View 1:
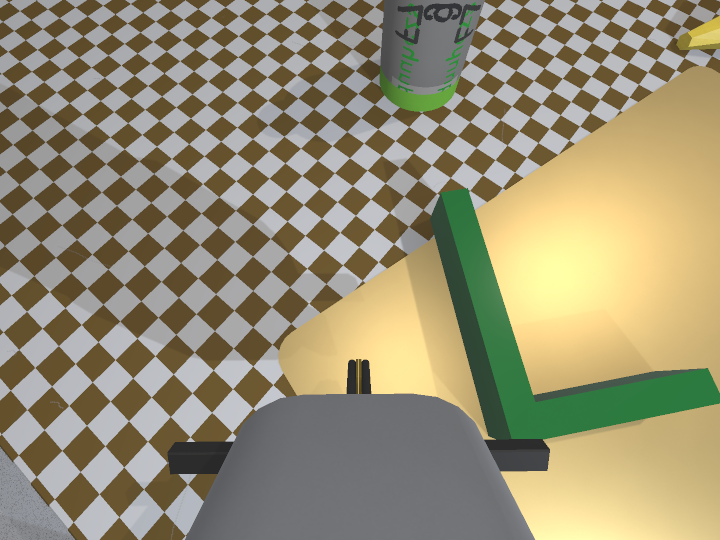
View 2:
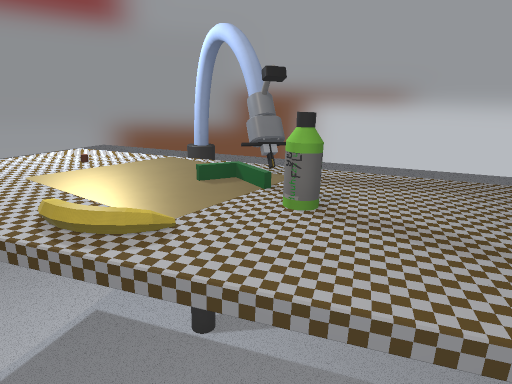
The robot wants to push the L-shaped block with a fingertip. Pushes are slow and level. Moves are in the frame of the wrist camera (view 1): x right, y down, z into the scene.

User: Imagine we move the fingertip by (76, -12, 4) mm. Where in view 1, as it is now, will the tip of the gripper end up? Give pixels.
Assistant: (512, 346)

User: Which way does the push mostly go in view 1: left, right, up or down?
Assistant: right

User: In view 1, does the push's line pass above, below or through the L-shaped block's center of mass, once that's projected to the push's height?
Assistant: Through it

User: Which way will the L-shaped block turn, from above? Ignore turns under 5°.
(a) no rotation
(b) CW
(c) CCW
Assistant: a
